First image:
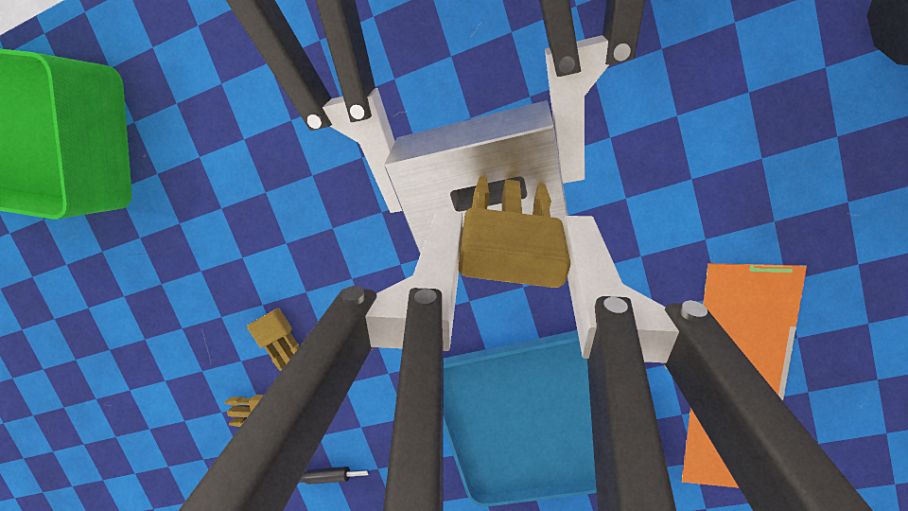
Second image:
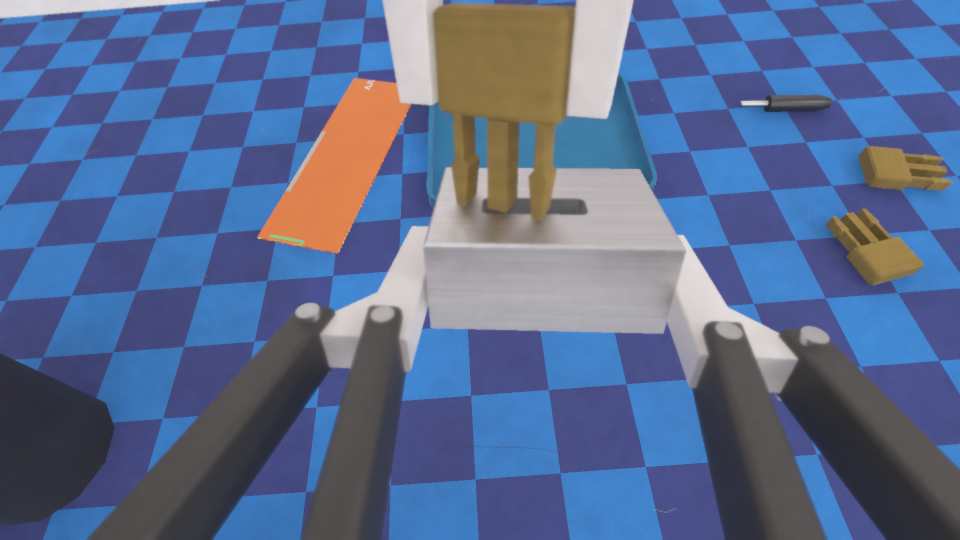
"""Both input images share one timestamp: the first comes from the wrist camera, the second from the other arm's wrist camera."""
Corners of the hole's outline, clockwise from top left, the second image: [482, 197], [584, 198], [588, 215], [481, 213]
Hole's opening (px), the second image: [533, 206]
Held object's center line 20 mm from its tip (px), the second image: [503, 120]
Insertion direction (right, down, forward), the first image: [0.09, -0.60, 0.80]
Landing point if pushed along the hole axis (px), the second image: [502, 206]
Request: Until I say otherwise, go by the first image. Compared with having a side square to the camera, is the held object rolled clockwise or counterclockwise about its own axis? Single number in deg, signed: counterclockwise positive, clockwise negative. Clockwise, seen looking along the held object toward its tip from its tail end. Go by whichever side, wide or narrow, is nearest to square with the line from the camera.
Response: -12
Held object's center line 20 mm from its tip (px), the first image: [511, 223]
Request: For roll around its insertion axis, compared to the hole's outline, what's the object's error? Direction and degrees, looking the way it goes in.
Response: Clockwise 21°
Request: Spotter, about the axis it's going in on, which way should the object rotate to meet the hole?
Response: Counterclockwise
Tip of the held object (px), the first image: [510, 189]
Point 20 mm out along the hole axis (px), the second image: [538, 121]
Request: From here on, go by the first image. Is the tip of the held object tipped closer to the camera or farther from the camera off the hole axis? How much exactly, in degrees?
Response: 0°
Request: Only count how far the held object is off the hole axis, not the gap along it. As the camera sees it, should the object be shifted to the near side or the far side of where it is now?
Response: the far side
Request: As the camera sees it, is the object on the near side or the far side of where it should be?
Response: the near side
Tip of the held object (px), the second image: [502, 205]
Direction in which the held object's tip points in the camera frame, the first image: [0.08, -0.60, 0.80]
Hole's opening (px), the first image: [488, 194]
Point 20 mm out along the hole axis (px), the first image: [486, 228]
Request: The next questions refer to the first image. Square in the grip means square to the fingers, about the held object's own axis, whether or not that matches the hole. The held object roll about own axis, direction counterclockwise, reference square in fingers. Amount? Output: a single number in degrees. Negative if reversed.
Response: -6
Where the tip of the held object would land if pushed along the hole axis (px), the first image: [510, 189]
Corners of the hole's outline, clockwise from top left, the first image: [448, 191], [523, 175], [528, 198], [455, 212]
